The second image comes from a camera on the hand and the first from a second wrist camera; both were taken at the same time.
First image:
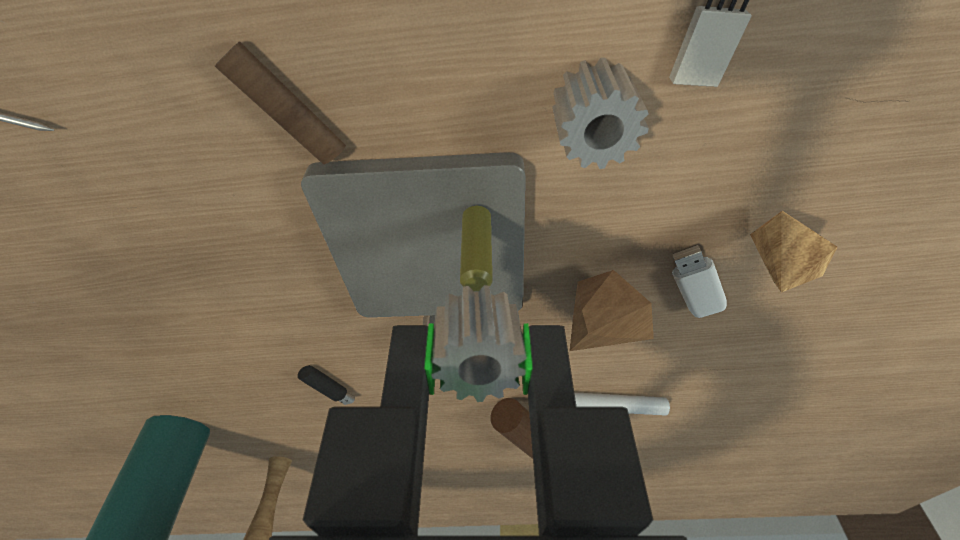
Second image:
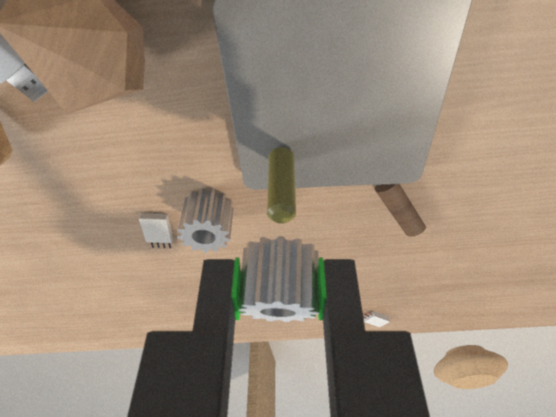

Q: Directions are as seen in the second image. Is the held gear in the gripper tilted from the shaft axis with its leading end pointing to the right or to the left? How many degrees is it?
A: 3° right
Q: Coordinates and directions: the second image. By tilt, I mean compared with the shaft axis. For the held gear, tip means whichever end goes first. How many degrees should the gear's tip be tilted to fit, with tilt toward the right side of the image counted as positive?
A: -3°
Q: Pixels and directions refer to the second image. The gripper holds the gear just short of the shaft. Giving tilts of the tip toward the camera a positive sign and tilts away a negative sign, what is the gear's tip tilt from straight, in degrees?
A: +14°
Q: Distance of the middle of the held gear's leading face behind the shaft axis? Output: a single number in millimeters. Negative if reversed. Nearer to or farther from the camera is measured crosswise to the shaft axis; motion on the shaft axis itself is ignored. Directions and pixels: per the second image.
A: 1.2
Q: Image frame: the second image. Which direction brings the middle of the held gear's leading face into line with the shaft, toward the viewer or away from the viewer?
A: Toward
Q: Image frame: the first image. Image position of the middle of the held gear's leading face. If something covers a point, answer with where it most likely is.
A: (476, 318)
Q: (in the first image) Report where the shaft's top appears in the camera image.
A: (476, 284)
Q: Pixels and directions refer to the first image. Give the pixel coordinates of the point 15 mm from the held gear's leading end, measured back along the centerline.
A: (478, 352)
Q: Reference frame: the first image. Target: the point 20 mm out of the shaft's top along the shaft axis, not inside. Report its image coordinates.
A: (475, 332)
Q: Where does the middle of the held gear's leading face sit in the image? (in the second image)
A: (281, 251)
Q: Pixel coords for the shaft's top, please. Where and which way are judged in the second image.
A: (281, 217)
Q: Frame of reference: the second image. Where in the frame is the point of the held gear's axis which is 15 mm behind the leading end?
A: (279, 292)
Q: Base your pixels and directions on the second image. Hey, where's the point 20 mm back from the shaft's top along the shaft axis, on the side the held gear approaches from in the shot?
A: (281, 259)
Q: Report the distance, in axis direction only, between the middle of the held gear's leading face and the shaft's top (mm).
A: 15.5
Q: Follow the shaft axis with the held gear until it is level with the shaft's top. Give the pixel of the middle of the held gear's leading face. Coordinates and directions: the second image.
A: (280, 219)
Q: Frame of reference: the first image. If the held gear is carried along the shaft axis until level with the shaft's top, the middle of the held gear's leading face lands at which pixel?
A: (476, 282)
